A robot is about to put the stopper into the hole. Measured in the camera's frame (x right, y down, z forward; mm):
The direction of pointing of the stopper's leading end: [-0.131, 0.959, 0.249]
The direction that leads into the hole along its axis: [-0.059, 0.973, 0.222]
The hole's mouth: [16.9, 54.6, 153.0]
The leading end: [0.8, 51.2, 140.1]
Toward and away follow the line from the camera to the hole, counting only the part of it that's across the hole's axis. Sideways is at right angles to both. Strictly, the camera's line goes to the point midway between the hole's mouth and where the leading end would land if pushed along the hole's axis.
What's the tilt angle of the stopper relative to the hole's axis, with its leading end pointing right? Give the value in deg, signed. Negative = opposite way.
-4.3

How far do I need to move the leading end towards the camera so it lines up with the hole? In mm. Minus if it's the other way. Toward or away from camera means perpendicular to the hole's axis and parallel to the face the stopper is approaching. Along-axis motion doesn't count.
-13.5

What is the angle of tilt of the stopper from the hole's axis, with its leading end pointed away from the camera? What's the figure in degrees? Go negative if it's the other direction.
1.2

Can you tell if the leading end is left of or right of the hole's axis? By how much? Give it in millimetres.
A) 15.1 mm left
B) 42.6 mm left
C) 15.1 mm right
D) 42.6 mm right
A
